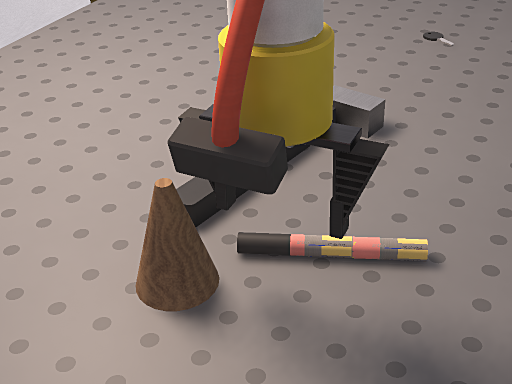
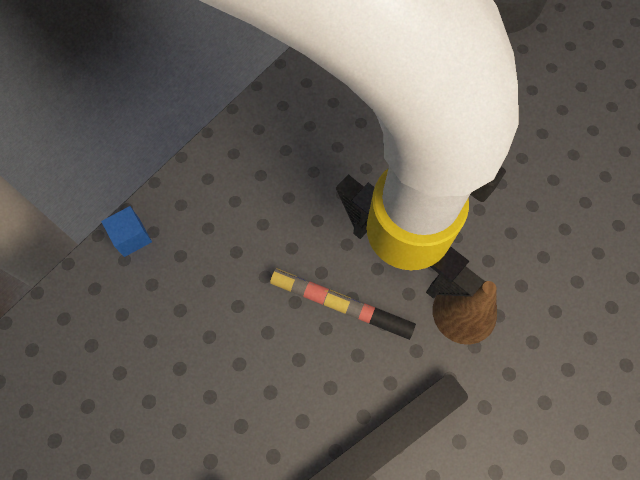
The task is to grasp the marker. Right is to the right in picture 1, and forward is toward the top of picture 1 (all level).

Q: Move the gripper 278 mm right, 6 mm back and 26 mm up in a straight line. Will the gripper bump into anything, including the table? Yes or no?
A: No
